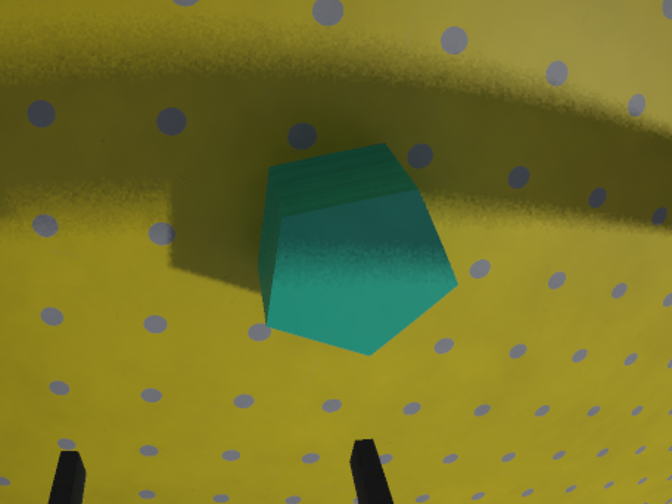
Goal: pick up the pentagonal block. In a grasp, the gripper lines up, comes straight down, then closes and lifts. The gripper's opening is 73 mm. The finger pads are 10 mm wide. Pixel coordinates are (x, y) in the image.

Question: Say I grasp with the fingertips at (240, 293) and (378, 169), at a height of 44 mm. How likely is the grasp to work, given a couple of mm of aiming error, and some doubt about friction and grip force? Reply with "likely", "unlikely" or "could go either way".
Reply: unlikely
